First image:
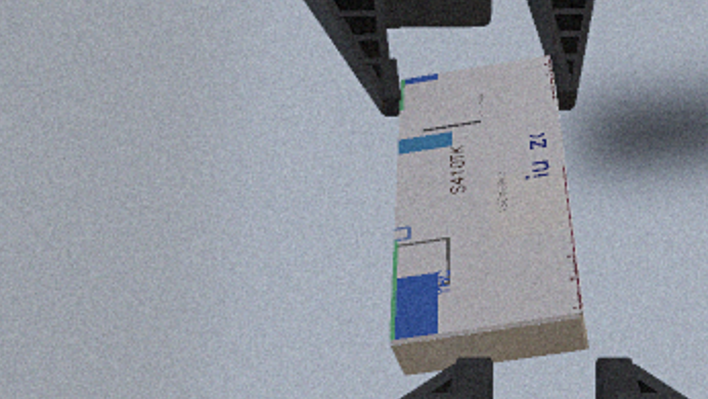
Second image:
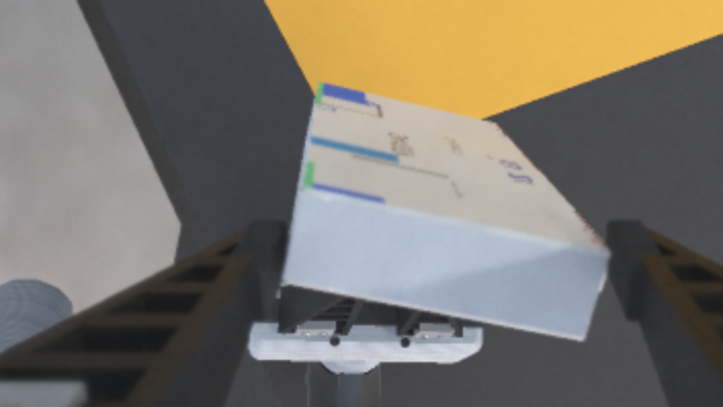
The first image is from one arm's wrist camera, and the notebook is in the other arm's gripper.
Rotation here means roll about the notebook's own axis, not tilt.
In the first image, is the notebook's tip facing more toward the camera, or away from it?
toward
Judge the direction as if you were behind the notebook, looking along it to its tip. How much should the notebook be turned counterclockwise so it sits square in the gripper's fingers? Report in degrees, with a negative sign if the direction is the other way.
15
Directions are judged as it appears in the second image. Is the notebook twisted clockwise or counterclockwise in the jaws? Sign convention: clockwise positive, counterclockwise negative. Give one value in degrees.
15
